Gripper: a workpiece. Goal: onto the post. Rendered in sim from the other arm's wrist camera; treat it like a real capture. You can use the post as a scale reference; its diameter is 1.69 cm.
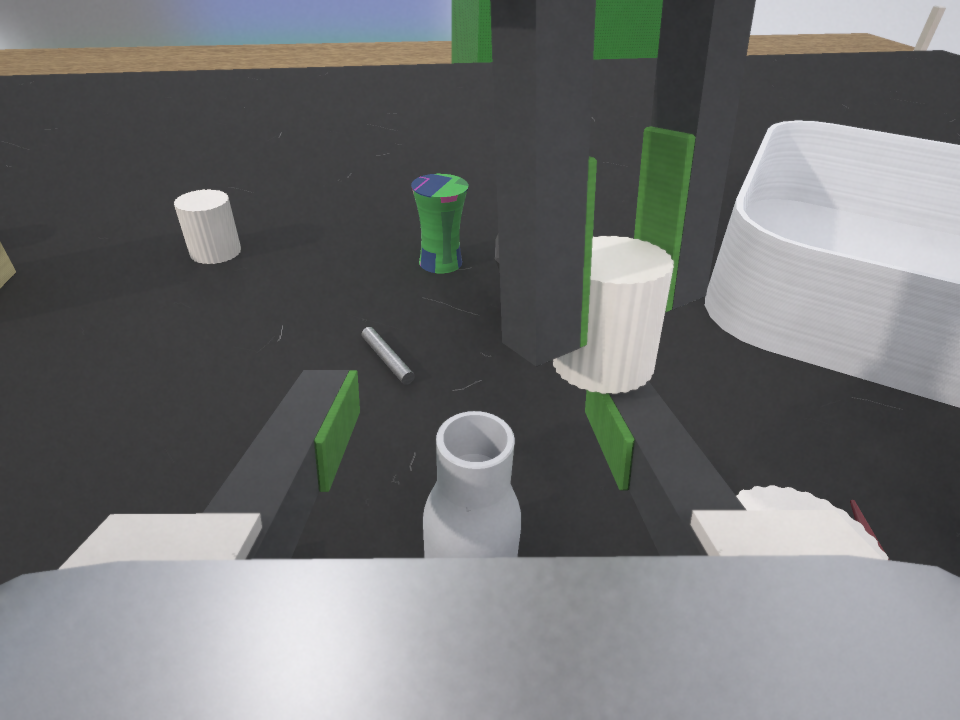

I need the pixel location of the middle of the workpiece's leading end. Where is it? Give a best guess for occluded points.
(602, 363)
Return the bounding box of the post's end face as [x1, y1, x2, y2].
[436, 410, 514, 467]
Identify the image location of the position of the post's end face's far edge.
(481, 410)
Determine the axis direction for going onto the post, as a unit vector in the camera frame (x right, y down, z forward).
[-0.04, 0.77, 0.64]
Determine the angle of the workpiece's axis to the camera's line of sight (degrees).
55.6°
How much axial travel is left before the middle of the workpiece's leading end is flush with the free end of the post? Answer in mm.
9.0 mm
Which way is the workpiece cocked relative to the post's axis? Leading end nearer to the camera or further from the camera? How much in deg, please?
Nearer, 4.1°
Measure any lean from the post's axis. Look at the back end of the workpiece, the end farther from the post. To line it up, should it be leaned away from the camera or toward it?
Toward it
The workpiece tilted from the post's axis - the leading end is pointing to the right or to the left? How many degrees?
Right, 3.5°
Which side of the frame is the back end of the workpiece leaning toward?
Left
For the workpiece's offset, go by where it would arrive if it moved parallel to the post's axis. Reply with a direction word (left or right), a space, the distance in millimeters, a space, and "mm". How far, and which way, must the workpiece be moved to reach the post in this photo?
left 25.6 mm
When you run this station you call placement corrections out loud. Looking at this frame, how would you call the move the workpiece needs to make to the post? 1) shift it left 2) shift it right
1
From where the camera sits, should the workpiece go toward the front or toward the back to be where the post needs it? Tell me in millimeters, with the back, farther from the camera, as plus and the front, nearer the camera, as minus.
-20.0 mm
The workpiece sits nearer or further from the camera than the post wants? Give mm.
Further, 20.0 mm.
